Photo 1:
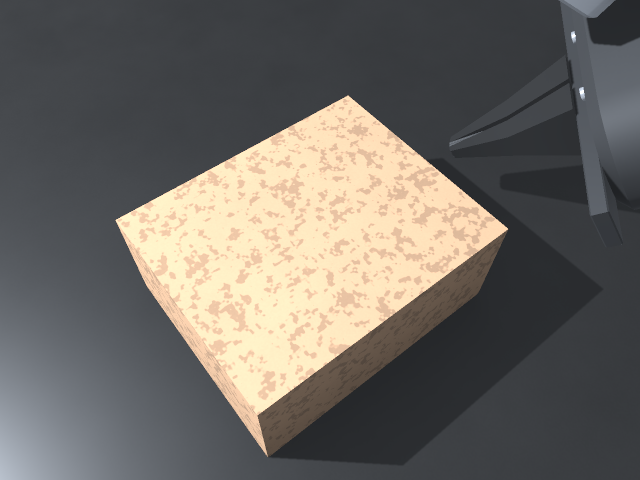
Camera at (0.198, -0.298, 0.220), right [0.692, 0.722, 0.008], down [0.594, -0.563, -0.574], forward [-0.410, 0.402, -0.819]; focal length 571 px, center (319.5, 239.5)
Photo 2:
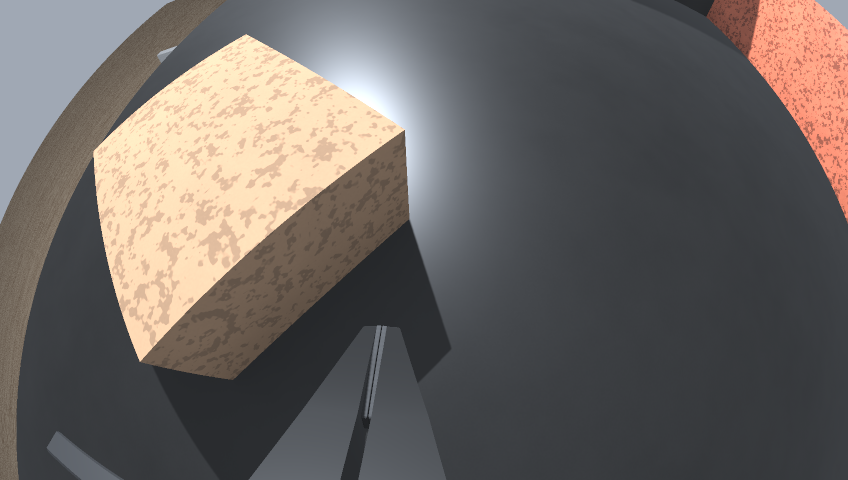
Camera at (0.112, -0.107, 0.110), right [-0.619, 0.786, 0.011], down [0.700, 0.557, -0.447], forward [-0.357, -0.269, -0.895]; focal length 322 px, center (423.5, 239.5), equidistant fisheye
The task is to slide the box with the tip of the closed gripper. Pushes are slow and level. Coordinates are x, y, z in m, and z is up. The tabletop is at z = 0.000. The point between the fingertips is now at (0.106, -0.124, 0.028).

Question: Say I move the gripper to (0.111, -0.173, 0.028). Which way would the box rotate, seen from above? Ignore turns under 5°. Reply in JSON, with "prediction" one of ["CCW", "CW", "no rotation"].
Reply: {"prediction": "no rotation"}
